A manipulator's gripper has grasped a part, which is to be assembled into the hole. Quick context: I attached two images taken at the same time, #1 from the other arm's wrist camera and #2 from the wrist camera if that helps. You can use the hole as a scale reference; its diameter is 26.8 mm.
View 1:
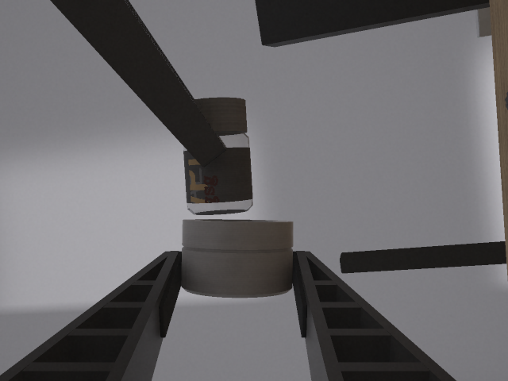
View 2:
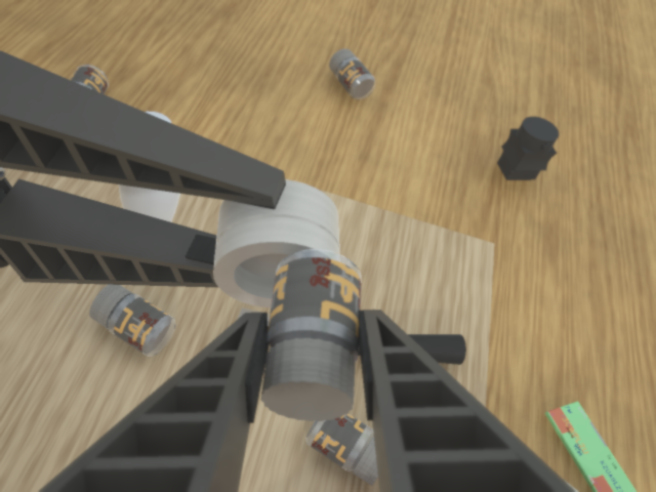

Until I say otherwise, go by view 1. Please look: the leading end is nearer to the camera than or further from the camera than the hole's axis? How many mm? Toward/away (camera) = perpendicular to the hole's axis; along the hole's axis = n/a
Further, 14 mm

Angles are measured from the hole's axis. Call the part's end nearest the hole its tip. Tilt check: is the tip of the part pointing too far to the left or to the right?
right

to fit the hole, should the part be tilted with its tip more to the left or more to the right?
left

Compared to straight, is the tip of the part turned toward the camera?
No

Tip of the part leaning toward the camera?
No

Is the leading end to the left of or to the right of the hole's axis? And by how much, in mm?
Left, 6 mm

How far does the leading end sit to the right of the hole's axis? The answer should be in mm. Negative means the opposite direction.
-6
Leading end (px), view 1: (220, 212)
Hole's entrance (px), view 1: (238, 220)
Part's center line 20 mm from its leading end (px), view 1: (217, 159)
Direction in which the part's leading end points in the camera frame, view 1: [0.06, 1.00, 0.04]
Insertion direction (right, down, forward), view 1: [-0.02, 1.00, -0.04]
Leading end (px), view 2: (319, 270)
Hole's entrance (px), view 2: (277, 277)
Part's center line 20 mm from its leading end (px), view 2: (313, 329)
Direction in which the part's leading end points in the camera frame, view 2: [0.07, -0.79, 0.62]
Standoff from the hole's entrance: 3 mm
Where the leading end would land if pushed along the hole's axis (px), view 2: (319, 262)
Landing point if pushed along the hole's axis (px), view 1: (220, 219)

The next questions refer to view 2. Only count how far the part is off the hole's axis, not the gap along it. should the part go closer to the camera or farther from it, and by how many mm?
farther from the camera, 9 mm

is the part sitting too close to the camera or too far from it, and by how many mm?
too close to the camera, 9 mm
